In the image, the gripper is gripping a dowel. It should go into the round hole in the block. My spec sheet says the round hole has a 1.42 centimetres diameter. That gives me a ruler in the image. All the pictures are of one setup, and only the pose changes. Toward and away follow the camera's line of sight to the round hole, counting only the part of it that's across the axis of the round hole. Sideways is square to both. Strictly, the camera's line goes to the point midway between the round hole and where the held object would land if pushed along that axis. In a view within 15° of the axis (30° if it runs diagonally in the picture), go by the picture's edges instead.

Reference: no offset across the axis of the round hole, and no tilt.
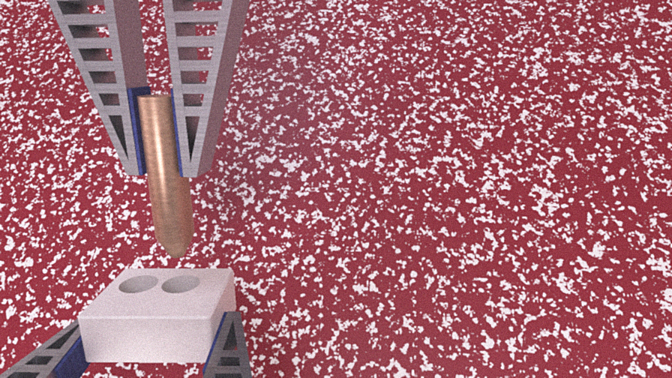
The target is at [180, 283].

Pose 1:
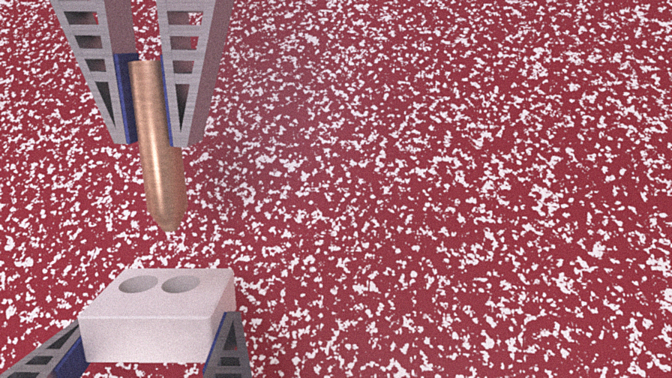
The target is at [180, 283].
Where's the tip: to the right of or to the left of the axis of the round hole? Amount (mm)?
left, 1 mm
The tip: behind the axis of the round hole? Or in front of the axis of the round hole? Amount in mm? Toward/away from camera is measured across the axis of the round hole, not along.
in front, 2 mm
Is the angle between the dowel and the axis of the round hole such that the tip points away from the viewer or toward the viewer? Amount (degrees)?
toward, 5°

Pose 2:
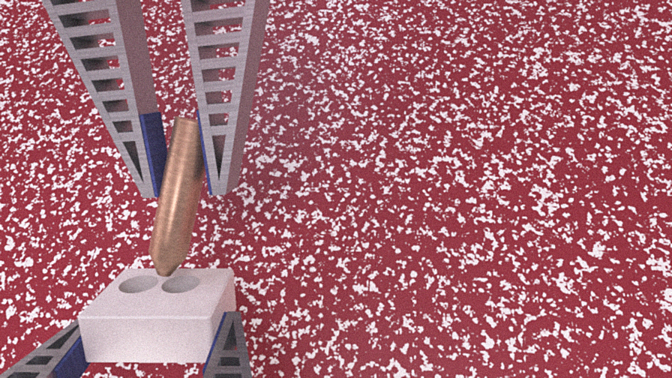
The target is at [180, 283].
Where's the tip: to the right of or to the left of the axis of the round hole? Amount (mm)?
left, 6 mm
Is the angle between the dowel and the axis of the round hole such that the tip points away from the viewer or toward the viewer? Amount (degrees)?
toward, 2°

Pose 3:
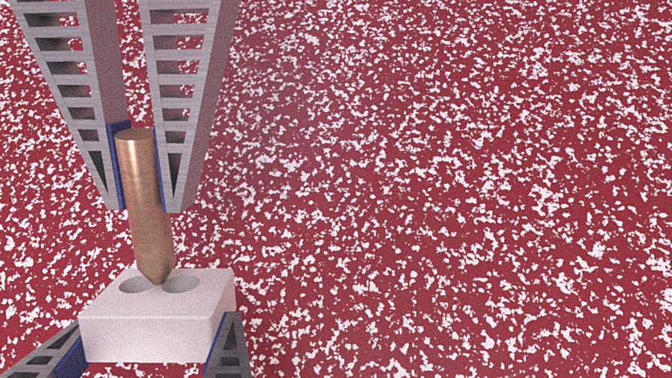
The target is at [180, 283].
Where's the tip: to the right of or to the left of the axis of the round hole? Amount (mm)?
left, 8 mm
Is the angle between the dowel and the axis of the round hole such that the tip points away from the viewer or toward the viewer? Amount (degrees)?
away, 8°

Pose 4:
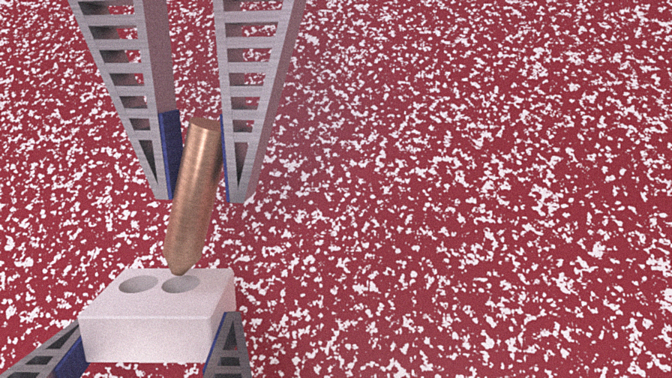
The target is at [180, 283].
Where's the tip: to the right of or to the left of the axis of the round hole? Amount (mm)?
left, 1 mm
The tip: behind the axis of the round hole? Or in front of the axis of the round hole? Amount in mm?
in front, 2 mm
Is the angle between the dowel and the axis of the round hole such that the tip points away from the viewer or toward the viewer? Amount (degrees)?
away, 10°

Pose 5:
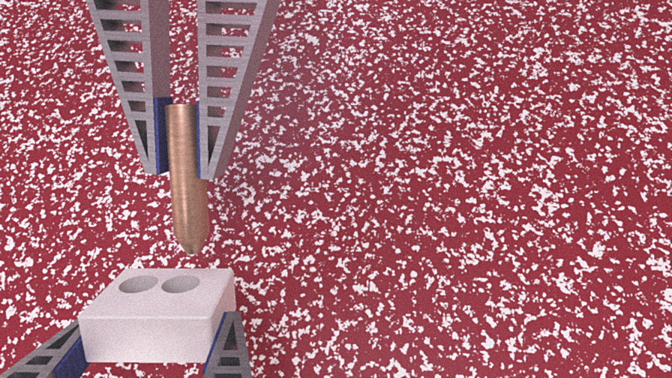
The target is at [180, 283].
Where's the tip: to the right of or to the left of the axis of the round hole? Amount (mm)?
right, 6 mm
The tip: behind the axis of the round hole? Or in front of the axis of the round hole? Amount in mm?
behind, 11 mm
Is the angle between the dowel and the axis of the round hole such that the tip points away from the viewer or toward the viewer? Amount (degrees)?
toward, 11°
